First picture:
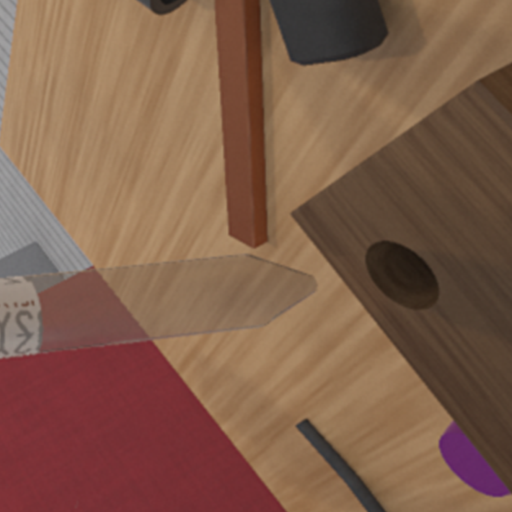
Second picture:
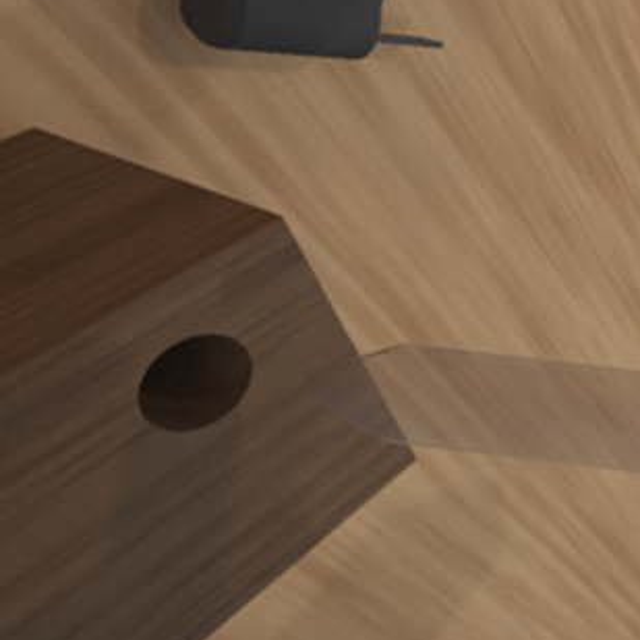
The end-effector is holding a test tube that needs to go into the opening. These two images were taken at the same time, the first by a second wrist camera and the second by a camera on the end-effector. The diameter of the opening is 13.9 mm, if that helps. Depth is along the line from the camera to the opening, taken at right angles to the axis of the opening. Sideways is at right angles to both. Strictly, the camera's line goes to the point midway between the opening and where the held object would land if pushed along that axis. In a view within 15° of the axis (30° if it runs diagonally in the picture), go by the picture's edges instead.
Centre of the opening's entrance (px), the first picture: (400, 275)
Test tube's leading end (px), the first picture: (310, 283)
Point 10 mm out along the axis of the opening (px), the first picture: (358, 299)
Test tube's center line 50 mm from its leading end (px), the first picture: (50, 312)
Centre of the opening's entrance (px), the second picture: (197, 382)
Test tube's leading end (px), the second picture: (312, 381)
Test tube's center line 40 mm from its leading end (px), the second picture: (605, 417)
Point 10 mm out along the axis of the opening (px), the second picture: (246, 405)
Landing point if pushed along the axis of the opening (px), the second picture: (238, 349)
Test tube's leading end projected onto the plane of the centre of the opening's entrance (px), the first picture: (373, 248)
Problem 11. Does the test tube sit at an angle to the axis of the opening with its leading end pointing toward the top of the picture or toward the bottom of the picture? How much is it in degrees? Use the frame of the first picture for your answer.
Down, 19 deg
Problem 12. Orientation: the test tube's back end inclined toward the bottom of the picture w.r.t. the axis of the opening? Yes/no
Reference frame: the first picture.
No
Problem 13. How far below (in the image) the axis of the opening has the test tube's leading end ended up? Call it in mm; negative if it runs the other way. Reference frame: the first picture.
-6.1
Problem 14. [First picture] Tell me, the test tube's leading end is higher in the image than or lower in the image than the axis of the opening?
Higher
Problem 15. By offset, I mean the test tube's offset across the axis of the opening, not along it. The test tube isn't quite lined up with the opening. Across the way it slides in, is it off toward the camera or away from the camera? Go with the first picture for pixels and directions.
away
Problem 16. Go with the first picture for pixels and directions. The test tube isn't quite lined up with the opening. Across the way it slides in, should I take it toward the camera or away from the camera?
toward
